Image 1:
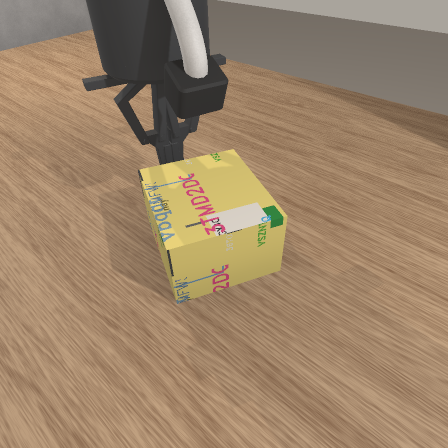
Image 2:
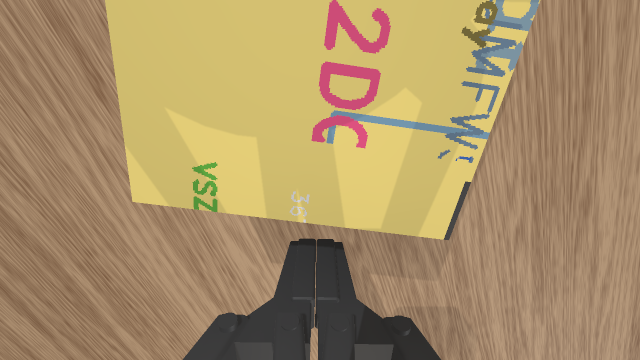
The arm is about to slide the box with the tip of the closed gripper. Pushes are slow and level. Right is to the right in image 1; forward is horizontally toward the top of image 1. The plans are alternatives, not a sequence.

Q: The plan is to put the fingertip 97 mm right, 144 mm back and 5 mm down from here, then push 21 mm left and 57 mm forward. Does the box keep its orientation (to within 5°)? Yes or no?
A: No

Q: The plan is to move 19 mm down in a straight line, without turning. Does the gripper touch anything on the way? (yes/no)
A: no

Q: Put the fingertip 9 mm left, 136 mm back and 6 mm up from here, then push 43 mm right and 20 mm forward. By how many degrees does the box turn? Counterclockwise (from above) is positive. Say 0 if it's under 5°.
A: 21

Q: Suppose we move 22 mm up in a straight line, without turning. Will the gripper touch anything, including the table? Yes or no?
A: No

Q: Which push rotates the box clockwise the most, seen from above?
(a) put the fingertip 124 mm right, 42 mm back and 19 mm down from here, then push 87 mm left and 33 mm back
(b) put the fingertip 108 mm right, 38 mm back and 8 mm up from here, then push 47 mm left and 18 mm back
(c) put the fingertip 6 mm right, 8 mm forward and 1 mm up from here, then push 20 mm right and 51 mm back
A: (a)
